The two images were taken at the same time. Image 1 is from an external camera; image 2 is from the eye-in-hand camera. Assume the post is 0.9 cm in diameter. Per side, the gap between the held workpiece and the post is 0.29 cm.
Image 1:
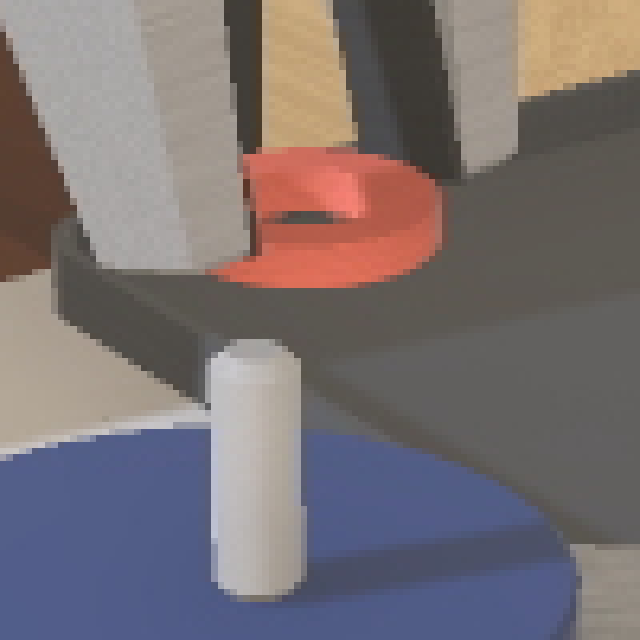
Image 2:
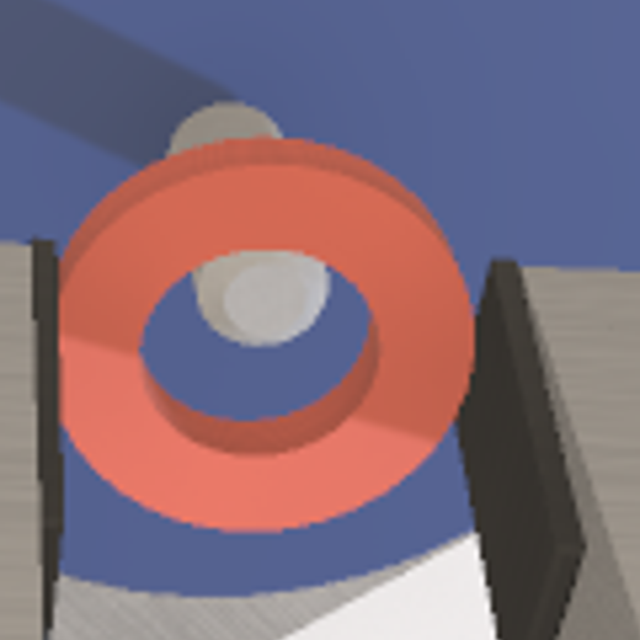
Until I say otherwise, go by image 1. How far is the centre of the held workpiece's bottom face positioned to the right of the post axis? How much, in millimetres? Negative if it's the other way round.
5
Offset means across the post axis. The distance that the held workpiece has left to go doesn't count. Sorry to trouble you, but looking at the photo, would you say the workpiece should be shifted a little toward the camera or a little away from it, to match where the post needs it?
away
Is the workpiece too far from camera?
No
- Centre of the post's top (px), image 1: [254, 350]
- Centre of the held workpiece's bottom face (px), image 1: [306, 239]
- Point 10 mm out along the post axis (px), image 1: [252, 256]
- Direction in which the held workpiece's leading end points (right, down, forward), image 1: [-0.03, 0.90, 0.43]
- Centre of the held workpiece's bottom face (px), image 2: [251, 321]
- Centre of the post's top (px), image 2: [265, 299]
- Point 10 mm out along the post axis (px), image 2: [284, 368]
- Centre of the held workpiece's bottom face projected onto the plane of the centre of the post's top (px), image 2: [230, 238]
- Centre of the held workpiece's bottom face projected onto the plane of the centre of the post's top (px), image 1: [308, 354]
